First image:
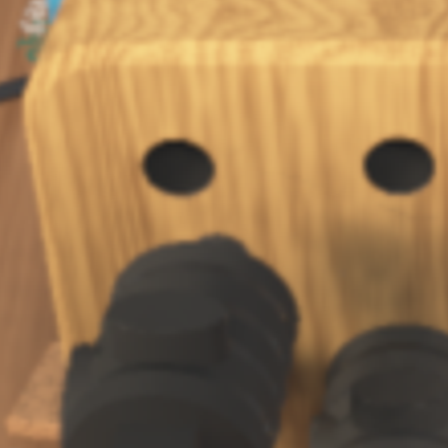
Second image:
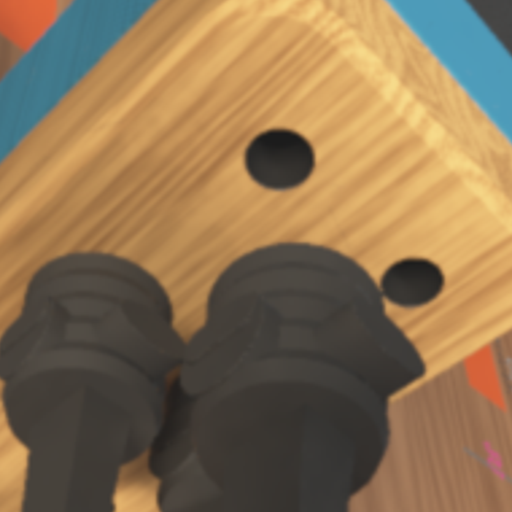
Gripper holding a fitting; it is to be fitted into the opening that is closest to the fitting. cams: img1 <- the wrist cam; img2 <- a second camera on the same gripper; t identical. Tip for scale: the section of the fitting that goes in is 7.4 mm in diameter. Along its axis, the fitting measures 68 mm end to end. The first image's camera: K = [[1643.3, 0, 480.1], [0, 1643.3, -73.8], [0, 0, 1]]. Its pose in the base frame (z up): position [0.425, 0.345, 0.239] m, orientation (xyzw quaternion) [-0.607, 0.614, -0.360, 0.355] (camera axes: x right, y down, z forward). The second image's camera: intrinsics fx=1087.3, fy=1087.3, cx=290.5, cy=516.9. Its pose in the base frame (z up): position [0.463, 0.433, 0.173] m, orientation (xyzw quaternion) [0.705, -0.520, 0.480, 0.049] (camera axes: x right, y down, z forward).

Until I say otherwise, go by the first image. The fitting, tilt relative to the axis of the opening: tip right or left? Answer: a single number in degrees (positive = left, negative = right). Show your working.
Tip at (220, 257)
20 mm back along its center line: (185, 388)
If it were straight, that would be at (195, 388)
The difference has a component of 10.3 px left
At about 9.95 px/mm, that's 10.3 / 9.95 = 1.0 mm
Its tail end leans asin(1.0 / 20) = 3° that way, so its tip points right
=> -3
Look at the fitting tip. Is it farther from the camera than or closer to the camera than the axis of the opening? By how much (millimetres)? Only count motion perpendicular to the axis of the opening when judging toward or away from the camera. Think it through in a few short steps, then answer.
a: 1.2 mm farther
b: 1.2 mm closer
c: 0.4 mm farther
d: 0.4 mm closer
The first image: tip at (220, 257), opening at (178, 168)
The second image: tip at (298, 269), opening at (279, 160)
Let g be the gap along the axis, d the offset away from the first image's camera, and s the offset to the right in the first image
s ≈ 6.8 mm
In the first image it looks 8.7 mm out along the axis: 0.62 g + 0.78 d - 0.02 s = 8.7
In the second image it looks 2.4 mm across the axis (right is positive): -0.86 d + 0.5 s = 2.4
Solving: g = 12.8 mm, d = 1.2 mm
=> a
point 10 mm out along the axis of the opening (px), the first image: (165, 223)
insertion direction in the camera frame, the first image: [-0.01, -0.49, 0.87]
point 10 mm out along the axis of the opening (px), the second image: (279, 209)
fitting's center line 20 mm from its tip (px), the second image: (292, 381)
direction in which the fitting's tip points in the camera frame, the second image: [0.04, -0.75, 0.66]
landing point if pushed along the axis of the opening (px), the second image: (297, 205)
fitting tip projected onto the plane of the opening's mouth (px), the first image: (233, 186)
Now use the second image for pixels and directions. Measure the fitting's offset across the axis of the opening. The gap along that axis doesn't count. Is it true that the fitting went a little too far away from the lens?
Yes
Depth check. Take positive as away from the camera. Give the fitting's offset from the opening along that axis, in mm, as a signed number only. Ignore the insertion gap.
+6.5
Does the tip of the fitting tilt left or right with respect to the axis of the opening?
right
